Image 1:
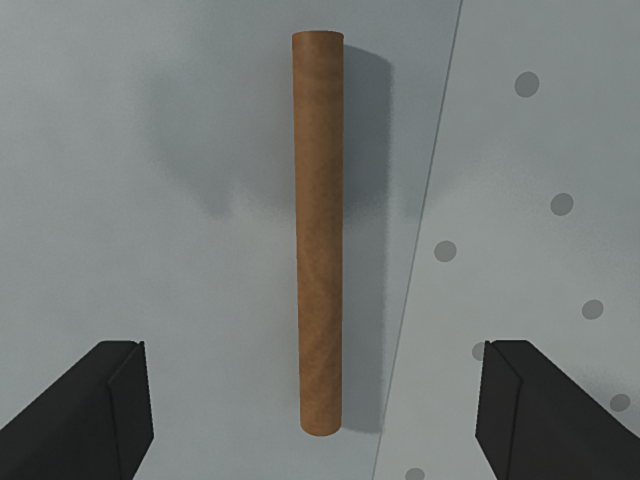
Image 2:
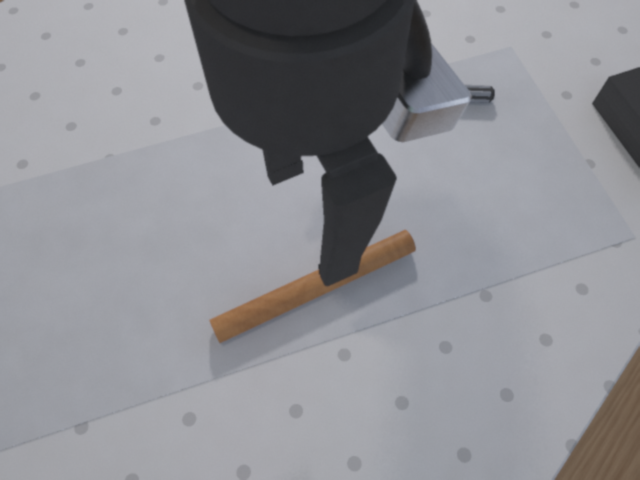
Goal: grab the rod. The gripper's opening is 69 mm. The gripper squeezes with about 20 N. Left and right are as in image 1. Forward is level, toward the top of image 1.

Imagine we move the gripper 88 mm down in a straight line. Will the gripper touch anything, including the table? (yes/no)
no
